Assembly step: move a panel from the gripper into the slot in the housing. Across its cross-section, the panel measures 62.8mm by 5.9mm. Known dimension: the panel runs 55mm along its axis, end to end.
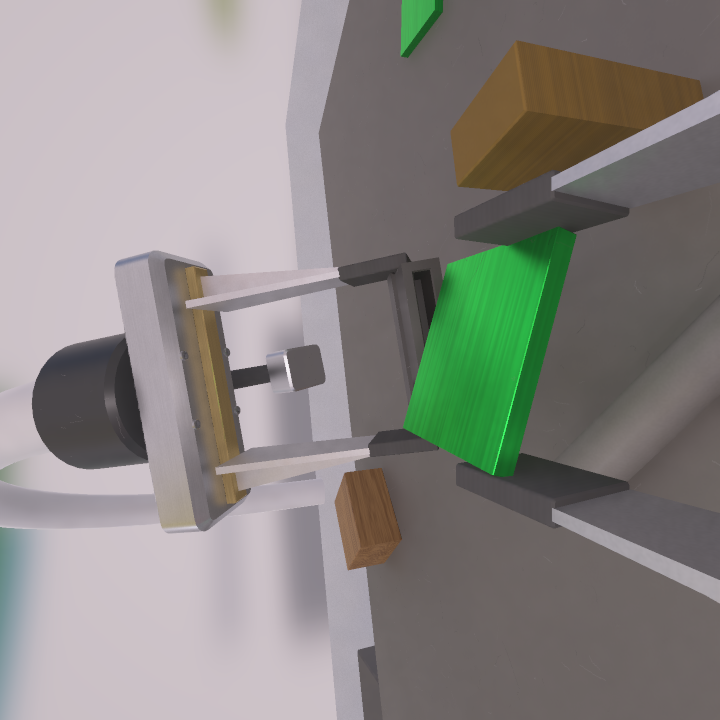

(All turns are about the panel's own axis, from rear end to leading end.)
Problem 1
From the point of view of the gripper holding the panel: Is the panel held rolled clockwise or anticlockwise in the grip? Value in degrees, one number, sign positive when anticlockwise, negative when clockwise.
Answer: -16
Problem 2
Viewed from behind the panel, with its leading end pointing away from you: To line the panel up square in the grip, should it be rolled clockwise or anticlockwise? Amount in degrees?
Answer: Anticlockwise, 16°
